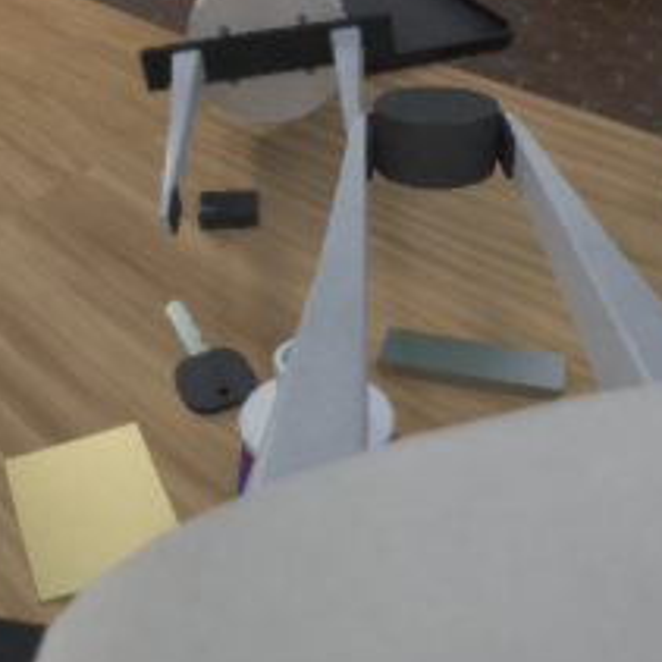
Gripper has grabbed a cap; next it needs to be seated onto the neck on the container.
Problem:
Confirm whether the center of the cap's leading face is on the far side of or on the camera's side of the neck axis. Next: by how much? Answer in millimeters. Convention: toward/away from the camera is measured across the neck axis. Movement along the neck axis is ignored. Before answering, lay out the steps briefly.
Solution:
Leading end at (434, 165), neck at (313, 356)
Gap along the axis ≈ 61.3 mm
Pushed straight on, it lands at (425, 405)
Its miss has a component of 49.5 px towards the camera
Scale that way ≈ 2.45 px/mm
Offset = 49.5 / 2.45 = 20.2 mm
So: camera's side, 20.2 mm
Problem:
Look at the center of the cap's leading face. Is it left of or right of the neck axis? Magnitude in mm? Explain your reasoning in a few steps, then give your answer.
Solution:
Leading end at (434, 165), neck at (313, 356)
Gap along the axis ≈ 61.3 mm
Pushed straight on, it lands at (425, 405)
Its miss has a component of 111.6 px right
Scale that way ≈ 4.09 px/mm
Offset = 111.6 / 4.09 = 27.3 mm
So: right, 27.3 mm
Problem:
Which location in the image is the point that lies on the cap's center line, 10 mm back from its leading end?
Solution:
(435, 118)
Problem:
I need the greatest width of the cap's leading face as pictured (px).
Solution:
123 px
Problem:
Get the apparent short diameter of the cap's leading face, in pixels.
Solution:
46 px
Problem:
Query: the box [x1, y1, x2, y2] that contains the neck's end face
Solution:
[275, 334, 351, 378]
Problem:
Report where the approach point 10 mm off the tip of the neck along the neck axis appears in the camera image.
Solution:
(312, 324)
